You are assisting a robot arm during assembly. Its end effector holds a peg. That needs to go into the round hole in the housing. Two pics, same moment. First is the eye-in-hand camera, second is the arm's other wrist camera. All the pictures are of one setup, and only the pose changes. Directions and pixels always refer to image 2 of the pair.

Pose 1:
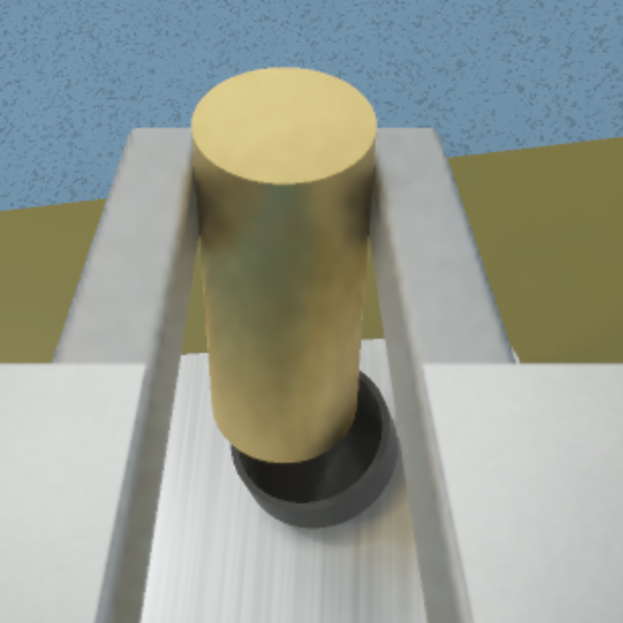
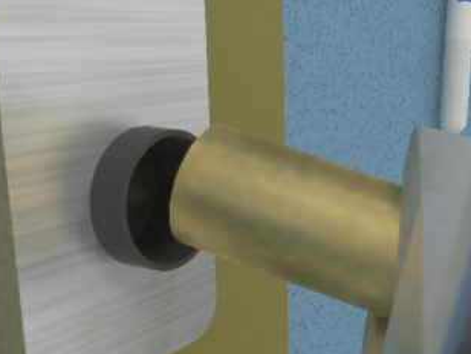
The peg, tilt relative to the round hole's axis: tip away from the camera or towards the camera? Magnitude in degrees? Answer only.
towards, 13.1°
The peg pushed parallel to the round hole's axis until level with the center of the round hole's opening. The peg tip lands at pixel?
(184, 181)

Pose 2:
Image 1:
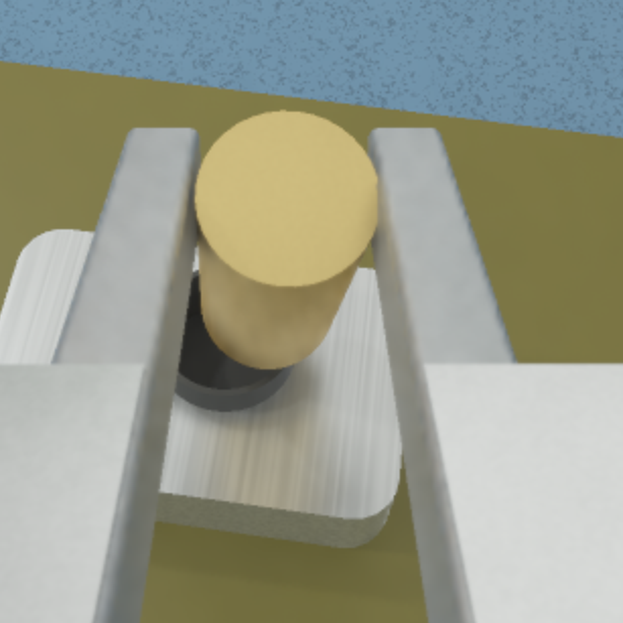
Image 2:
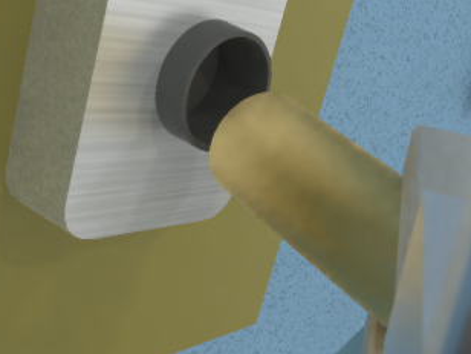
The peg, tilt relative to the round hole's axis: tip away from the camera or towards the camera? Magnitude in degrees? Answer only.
away, 12.4°
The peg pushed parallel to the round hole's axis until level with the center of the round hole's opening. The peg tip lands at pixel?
(223, 126)
